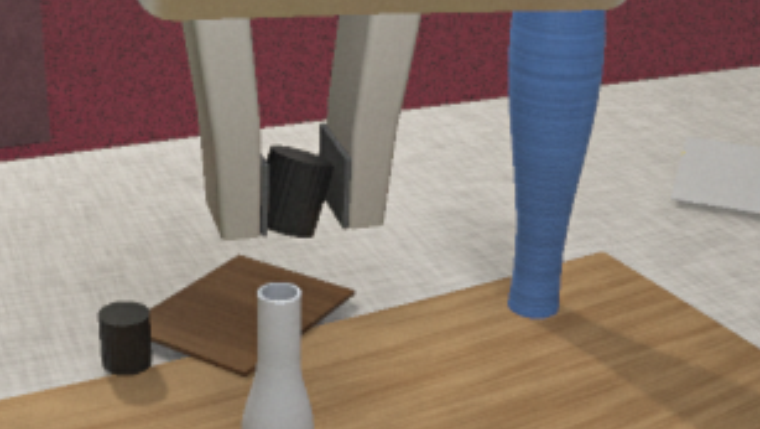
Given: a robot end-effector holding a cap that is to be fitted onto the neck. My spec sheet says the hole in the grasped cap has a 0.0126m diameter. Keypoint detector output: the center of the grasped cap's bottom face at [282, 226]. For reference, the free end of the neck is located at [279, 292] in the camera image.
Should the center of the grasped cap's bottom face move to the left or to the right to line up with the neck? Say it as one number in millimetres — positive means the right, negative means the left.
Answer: -0.6
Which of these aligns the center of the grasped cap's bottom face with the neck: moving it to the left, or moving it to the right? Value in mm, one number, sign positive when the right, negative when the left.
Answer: -0.6
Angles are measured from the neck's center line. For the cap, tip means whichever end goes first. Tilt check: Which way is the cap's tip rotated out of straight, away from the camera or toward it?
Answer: The tip is rotated 11° toward the camera.
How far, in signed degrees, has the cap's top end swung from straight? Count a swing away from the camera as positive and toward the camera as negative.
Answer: +11°
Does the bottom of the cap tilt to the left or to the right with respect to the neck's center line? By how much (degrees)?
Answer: 16° left
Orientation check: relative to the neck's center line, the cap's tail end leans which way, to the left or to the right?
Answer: right
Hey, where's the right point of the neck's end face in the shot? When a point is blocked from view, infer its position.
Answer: [301, 292]
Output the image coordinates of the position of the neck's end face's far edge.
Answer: [279, 281]
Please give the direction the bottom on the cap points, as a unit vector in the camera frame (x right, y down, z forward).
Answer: [-0.25, 0.94, 0.21]
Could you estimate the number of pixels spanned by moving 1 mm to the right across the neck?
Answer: 3.8
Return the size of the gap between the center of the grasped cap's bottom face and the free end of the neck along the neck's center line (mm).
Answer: 18.6
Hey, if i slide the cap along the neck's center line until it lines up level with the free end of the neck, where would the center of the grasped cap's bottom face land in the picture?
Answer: [281, 291]
